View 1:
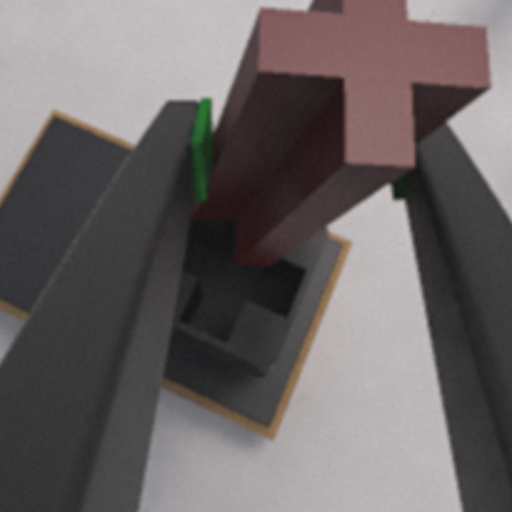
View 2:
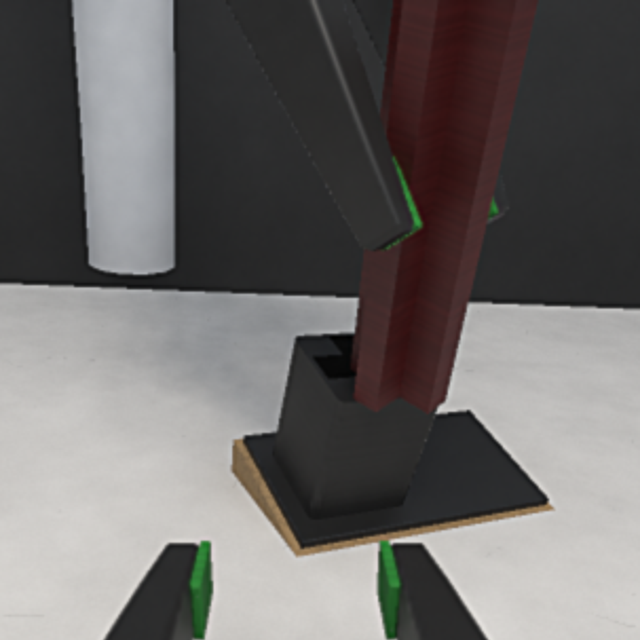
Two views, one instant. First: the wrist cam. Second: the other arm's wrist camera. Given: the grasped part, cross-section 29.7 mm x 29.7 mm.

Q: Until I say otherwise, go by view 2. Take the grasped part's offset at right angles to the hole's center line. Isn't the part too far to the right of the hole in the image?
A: Yes
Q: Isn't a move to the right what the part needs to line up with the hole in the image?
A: No
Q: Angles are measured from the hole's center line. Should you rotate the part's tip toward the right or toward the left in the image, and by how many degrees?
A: Toward the left, 6°
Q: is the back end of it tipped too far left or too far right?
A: left
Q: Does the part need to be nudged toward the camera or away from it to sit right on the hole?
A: Away from it
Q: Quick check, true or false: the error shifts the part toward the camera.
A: True
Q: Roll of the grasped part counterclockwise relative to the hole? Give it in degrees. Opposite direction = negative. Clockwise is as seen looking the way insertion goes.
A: 23
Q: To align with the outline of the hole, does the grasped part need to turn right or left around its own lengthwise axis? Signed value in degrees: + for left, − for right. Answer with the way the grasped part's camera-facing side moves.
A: 23
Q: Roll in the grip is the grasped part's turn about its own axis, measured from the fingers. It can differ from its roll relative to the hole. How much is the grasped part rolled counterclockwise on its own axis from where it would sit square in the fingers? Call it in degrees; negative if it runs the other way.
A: -1
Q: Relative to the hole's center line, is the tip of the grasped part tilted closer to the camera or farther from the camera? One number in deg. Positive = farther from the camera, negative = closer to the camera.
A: 4
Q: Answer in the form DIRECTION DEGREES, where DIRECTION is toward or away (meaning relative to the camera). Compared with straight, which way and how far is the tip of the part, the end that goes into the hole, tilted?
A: away 4
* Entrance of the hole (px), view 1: (233, 264)
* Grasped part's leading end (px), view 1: (253, 203)
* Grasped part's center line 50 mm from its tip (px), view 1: (292, 155)
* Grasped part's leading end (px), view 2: (397, 384)
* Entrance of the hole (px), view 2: (368, 363)
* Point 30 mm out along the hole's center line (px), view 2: (393, 274)
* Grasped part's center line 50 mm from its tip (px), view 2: (424, 222)
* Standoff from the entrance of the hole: 2.2 mm
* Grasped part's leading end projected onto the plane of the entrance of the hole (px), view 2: (395, 391)
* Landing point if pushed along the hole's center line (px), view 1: (253, 206)
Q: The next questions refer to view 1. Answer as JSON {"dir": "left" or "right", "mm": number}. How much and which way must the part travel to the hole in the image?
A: {"dir": "left", "mm": 4.6}
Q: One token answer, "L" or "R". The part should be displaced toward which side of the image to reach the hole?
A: L
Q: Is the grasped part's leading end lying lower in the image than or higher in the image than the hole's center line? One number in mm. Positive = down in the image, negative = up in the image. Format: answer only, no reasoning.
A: -14.5
